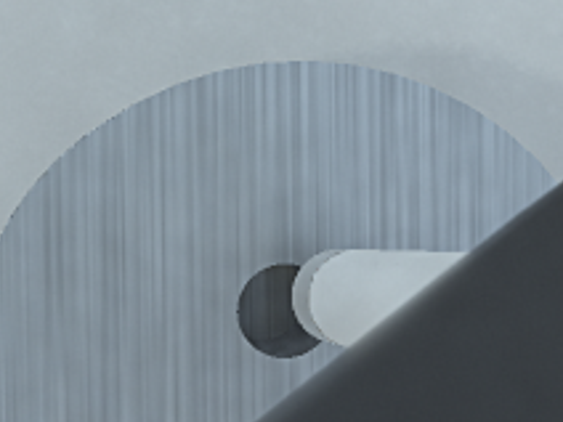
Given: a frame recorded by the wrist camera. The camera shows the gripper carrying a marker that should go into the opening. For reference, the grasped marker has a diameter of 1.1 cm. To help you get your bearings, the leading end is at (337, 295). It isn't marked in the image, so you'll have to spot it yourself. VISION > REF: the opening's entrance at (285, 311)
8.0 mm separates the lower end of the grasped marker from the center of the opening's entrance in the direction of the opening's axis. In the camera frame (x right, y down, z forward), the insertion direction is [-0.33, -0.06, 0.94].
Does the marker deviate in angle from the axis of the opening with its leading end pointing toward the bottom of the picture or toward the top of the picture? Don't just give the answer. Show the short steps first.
Leading end at (337, 295)
20 mm back along its center line: (377, 301)
If it were straight, that would be at (367, 308)
The difference has a component of 7.0 px toward the top of the picture
At about 9.31 px/mm, that's 7.0 / 9.31 = 0.8 mm
Its rear end leans asin(0.8 / 20) = 2° that way, so its leading end points toward the bottom of the picture
Answer: down

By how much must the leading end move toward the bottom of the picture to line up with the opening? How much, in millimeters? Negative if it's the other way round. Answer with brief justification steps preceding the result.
Leading end at (337, 295), opening at (285, 311)
Gap along the axis ≈ 8.0 mm
Pushed straight in, it lands at (326, 291)
Its miss has a component of 18.8 px toward the top of the picture
Scale that way ≈ 8.21 px/mm
Offset = 18.8 / 8.21 = 2.3 mm
Answer: 2.3

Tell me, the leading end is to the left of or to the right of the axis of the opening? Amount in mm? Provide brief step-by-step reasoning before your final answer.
Leading end at (337, 295), opening at (285, 311)
Gap along the axis ≈ 8.0 mm
Pushed straight in, it lands at (326, 291)
Its miss has a component of 41.4 px right
Scale that way ≈ 8.31 px/mm
Offset = 41.4 / 8.31 = 5.0 mm
Answer: 5.0 mm right
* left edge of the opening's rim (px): (237, 312)
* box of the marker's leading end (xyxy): [299, 257, 374, 333]
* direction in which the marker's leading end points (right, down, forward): [-0.38, -0.02, 0.93]
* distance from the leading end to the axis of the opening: 5.5 mm
